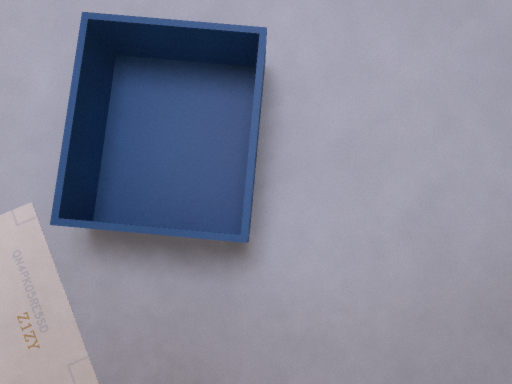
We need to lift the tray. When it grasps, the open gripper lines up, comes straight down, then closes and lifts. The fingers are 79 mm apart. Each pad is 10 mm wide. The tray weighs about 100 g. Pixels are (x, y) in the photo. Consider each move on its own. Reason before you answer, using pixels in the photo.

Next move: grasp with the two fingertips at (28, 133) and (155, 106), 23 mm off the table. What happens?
Way in: clear.
The fingers overlap it by 24 mm from their tips.
Width at the pads: 6 mm
Once gripped, the pads press on it head-on.
Weight: about 100 g
Center of mass: (173, 137), 51 mm horizontally from the middle of where it's gripped
The pads can hold that.
Answer: It's held firmly, and lifts cleanly.

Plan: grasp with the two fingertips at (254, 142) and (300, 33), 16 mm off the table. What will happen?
Way in: a finger hits the tray at (257, 131).
Answer: A finger hits the tray on the way in.

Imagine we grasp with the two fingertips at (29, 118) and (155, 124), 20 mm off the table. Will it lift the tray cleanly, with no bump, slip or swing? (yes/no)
Way in: clear.
The fingers overlap it by 26 mm from their tips.
Width at the pads: 3 mm
Once gripped, the pads press on it head-on.
Weight: about 100 g
Center of mass: (173, 137), 51 mm horizontally from the middle of where it's gripped
The pads can hold that.
Answer: yes
